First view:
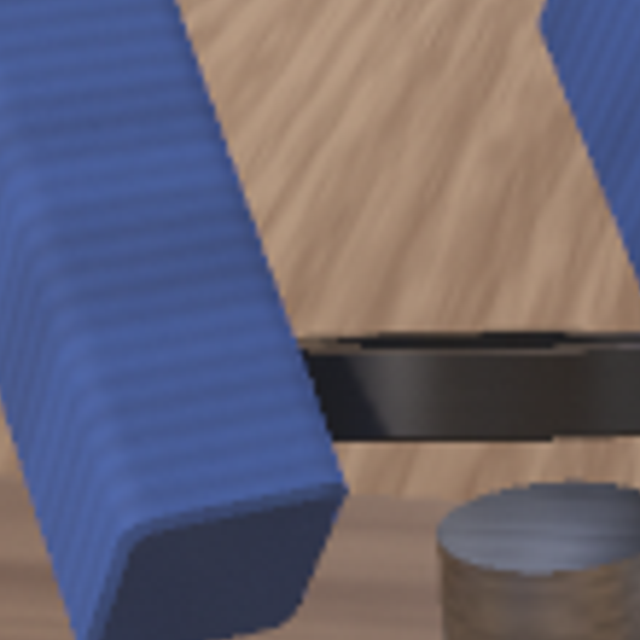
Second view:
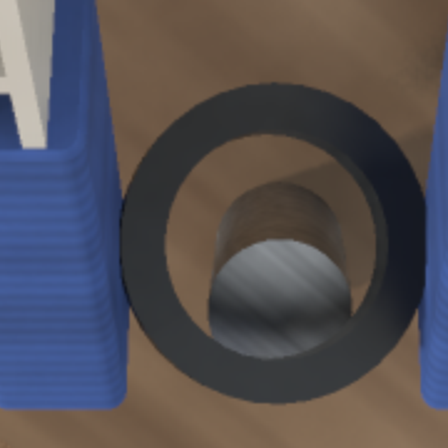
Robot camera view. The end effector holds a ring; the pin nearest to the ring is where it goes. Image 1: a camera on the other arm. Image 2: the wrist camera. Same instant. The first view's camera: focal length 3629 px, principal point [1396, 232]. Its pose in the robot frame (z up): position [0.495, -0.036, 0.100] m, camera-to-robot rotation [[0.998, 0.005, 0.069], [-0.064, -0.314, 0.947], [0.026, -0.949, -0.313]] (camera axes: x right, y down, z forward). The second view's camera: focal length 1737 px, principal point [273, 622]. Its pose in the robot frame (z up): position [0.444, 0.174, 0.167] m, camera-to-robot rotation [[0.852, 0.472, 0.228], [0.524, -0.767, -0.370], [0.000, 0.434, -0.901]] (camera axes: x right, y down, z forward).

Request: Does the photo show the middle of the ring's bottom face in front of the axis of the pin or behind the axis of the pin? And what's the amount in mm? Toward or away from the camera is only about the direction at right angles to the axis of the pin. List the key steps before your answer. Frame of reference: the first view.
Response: The first view: leading end at [490, 425], pin at [556, 525]
The second view: leading end at [269, 247], pin at [280, 311]
Let g be the gap along the axis, d the offset away from the first view's camera, and s the offset to the right in the first view
s ≈ -3.1 mm
In the first view it looks 5.5 mm out along the axis: 0.92 g + 0.38 d = 5.5
In the second view it looks -5.1 mm out along the axis: 0.27 g - 0.89 d + 0.36 s = -5.1
Solving: g = 3.7 mm, d = 5.6 mm
Answer: behind, 5.6 mm
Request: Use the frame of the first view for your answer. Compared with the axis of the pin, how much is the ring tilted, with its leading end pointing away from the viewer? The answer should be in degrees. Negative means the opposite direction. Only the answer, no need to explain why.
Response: -17
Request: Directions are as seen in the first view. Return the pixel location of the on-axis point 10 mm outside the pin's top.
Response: [547, 343]
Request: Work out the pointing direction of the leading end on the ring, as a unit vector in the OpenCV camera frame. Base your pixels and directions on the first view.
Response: [0.00, 1.00, 0.02]
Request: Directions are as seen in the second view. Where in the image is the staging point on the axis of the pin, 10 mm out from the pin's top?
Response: [280, 347]
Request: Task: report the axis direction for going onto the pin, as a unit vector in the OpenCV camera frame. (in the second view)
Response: [0.00, -0.43, 0.90]
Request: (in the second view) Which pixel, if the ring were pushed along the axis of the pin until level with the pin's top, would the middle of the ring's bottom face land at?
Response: [269, 236]
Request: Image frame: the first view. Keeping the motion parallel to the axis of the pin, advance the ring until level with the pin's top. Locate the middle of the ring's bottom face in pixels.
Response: [493, 489]
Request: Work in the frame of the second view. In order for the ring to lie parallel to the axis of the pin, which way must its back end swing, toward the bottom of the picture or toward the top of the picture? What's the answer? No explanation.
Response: down
